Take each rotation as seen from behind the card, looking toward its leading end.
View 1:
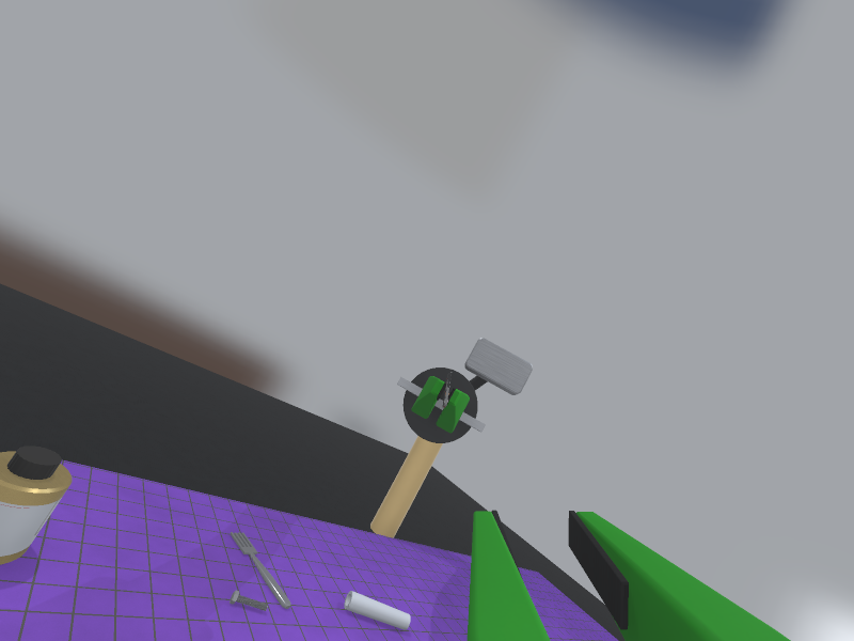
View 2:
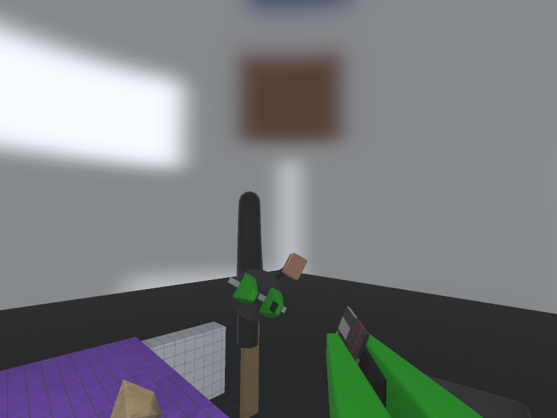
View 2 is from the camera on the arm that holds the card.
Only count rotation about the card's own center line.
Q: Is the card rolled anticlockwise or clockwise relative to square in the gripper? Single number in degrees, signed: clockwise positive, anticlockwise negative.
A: 20

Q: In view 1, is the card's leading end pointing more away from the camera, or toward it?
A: toward
